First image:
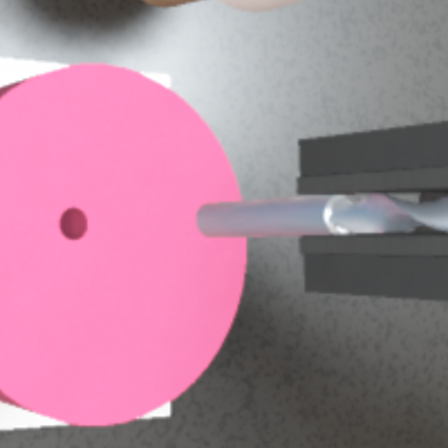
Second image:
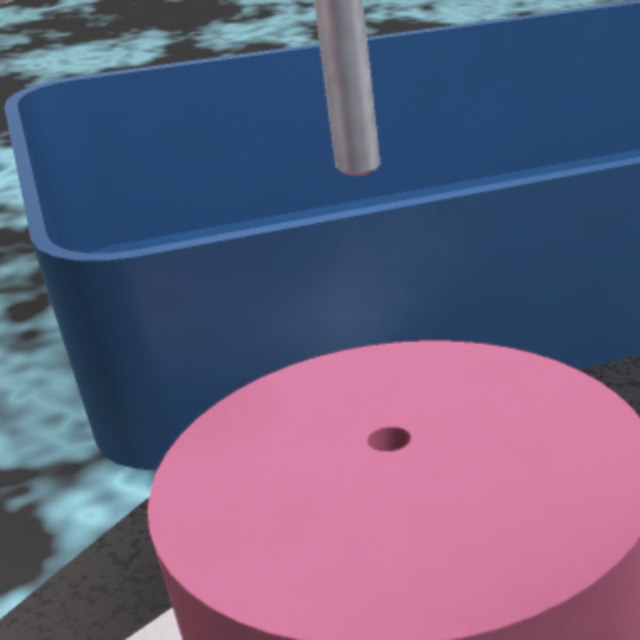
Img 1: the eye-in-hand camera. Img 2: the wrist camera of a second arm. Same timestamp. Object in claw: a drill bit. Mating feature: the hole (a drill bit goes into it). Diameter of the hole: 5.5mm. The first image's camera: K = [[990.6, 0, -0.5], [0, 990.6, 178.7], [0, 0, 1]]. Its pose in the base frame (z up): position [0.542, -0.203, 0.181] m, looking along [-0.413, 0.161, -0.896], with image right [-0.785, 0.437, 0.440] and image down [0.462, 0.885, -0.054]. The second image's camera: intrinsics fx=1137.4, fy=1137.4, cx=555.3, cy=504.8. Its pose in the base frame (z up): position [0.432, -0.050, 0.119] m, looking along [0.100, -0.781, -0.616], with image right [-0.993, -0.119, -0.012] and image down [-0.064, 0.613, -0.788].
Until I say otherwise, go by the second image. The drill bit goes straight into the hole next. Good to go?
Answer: Yes. It's lined up and straight, so slide it straight in.
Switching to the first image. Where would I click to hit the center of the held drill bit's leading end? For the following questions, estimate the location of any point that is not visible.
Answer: (207,220)
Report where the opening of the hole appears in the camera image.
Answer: (73,223)
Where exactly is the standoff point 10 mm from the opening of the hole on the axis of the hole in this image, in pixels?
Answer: (105,223)
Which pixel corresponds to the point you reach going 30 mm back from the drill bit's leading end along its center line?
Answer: (381,213)
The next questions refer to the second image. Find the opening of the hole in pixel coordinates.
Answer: (389,439)
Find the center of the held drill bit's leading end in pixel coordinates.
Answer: (358,168)
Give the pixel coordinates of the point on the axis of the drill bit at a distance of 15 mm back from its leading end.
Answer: (340,20)
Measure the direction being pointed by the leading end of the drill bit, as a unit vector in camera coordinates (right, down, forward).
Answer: [0.01, 0.79, 0.61]
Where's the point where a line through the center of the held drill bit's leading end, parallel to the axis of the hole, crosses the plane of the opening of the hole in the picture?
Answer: (391,439)
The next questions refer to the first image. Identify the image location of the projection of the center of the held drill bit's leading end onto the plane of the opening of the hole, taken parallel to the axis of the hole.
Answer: (75,223)
